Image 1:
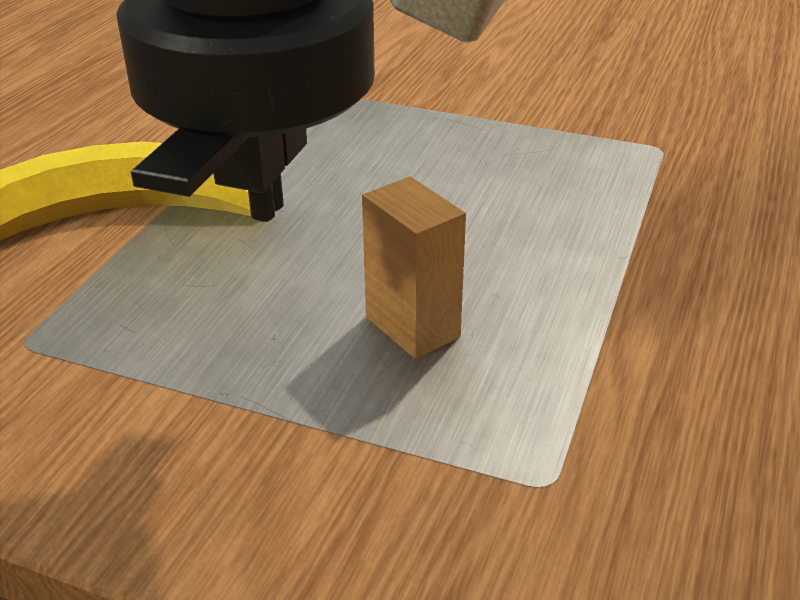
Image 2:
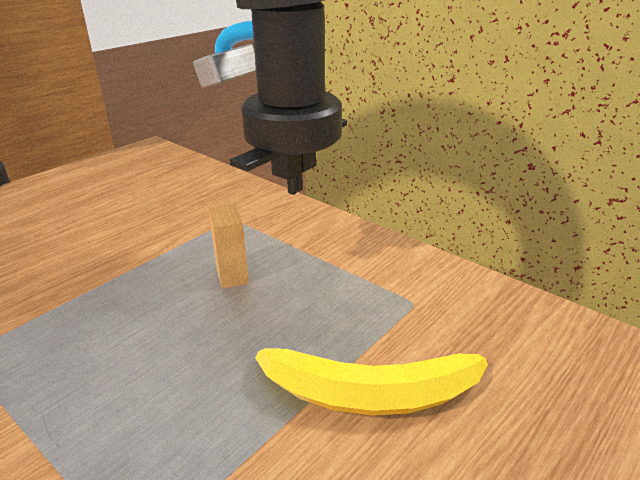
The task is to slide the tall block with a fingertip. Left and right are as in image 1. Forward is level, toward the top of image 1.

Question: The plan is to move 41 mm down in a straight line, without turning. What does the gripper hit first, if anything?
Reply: Nothing
